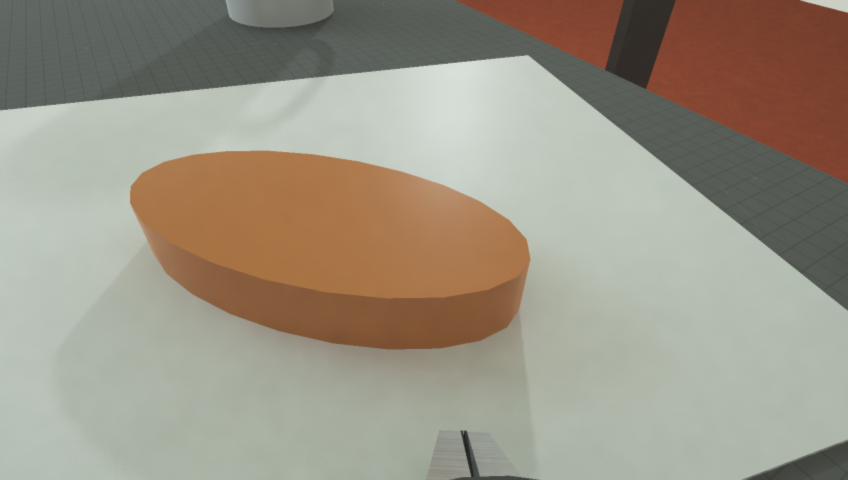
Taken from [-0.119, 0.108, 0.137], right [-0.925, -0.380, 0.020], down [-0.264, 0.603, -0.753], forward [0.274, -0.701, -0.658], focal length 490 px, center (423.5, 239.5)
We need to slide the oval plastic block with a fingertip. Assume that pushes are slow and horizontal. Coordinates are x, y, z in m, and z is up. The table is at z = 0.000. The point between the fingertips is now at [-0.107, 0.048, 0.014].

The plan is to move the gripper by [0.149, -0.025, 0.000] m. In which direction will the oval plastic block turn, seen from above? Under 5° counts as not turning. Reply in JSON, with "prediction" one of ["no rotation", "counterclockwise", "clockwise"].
{"prediction": "no rotation"}
